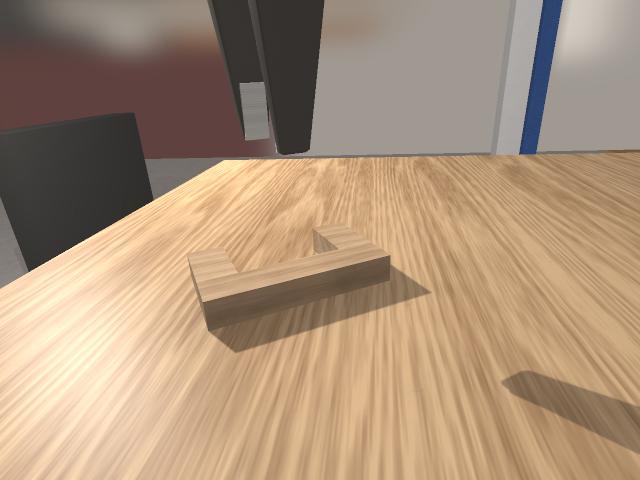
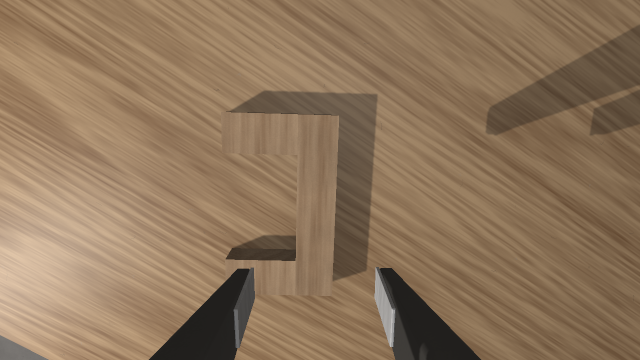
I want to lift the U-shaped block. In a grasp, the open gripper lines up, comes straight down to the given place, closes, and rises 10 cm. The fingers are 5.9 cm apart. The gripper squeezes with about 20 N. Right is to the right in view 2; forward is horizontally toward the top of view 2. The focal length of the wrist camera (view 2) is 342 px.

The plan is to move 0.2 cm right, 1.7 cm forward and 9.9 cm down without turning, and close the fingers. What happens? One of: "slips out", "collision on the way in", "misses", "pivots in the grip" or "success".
success
